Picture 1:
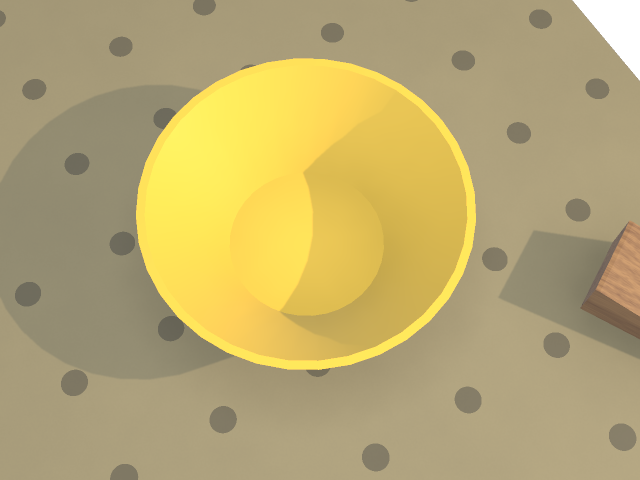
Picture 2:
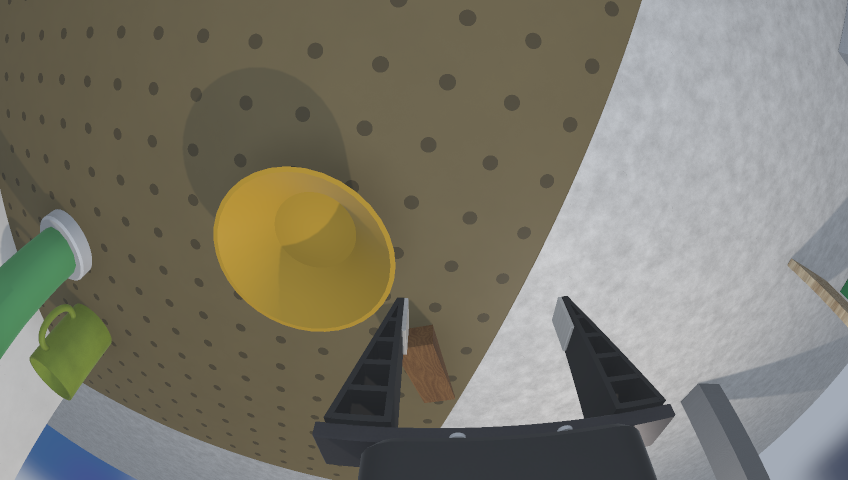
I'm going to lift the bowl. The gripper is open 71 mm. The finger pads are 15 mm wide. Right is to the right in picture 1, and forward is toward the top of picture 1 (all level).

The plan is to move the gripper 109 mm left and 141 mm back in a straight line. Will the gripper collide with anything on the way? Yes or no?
No
